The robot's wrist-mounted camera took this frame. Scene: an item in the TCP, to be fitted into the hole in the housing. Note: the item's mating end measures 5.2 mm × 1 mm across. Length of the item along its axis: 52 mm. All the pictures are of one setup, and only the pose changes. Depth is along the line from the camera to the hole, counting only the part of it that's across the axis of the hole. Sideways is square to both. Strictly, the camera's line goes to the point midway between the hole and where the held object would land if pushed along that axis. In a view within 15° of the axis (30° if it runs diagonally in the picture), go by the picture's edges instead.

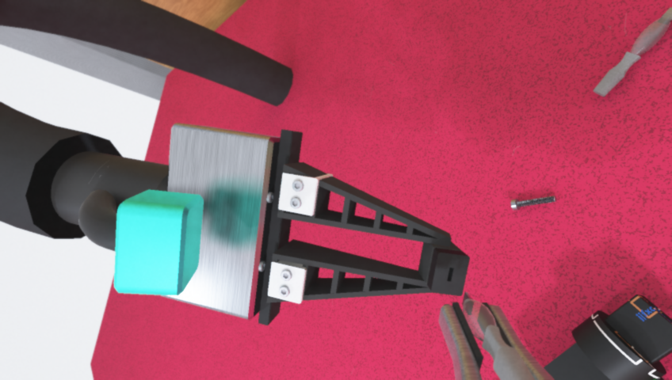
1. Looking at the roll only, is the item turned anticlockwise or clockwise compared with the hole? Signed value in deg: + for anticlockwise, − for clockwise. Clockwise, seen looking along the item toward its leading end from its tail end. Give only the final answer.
-1
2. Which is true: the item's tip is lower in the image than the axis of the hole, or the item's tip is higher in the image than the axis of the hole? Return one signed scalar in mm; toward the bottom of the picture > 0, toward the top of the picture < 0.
3.2
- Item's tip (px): (464, 298)
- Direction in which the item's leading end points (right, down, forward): [0.07, -0.14, 0.99]

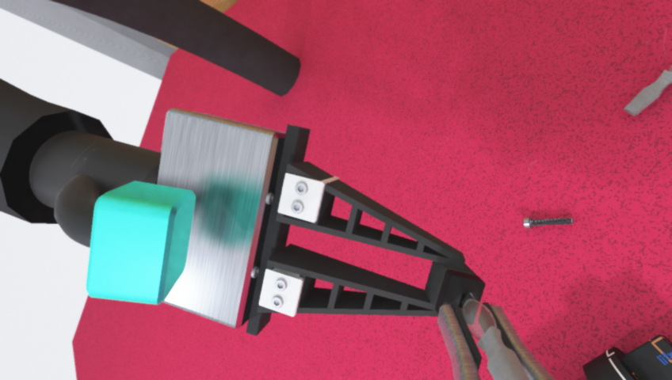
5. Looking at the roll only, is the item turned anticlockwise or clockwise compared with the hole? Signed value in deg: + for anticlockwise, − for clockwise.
-20
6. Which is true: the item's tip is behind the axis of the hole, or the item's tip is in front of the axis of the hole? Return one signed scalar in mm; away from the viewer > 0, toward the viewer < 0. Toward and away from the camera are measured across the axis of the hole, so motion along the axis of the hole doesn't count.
-0.1
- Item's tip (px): (466, 298)
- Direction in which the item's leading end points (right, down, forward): [0.11, -0.15, 0.98]

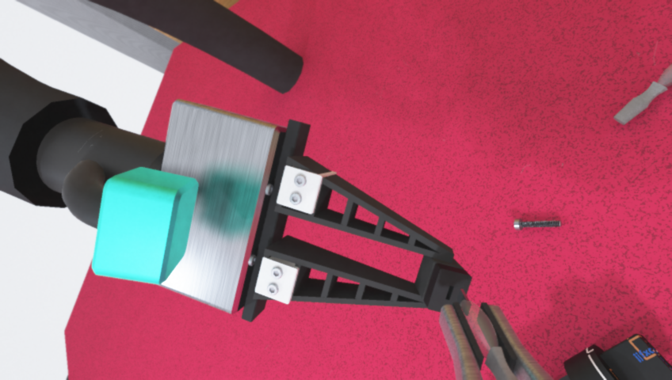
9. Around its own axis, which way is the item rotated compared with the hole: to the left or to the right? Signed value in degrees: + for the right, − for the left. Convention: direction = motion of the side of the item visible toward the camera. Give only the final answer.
-11
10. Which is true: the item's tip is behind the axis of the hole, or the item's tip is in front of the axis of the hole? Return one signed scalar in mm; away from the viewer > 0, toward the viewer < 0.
-2.0
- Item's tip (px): (459, 294)
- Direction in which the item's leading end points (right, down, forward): [-0.06, -0.43, 0.90]

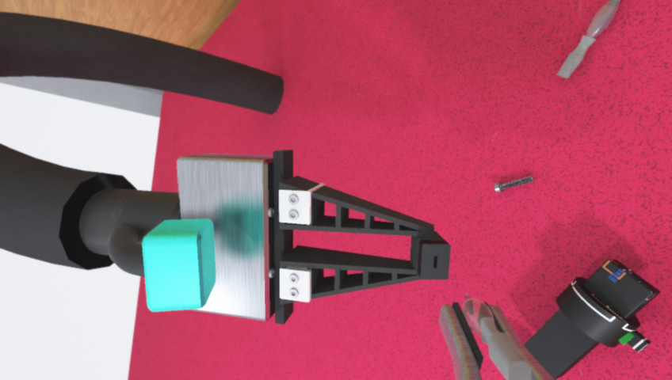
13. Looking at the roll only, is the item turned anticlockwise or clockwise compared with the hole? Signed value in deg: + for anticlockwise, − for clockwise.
5
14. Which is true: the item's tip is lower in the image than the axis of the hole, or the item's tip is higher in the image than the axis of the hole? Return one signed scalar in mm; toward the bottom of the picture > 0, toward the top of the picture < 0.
1.4
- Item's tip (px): (466, 300)
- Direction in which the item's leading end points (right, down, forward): [0.12, -0.03, 0.99]

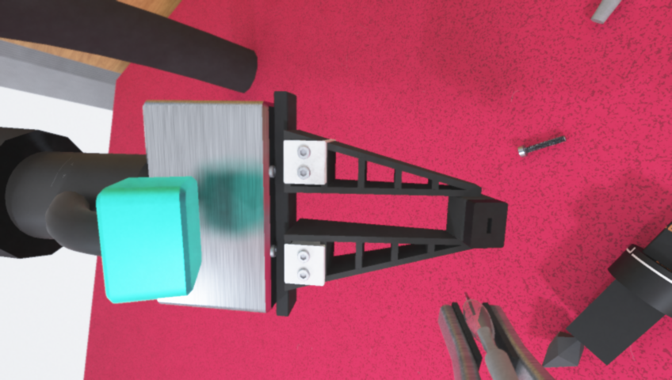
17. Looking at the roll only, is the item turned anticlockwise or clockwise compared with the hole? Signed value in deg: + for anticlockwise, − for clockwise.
23
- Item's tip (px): (467, 297)
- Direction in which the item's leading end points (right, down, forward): [0.14, -0.16, 0.98]
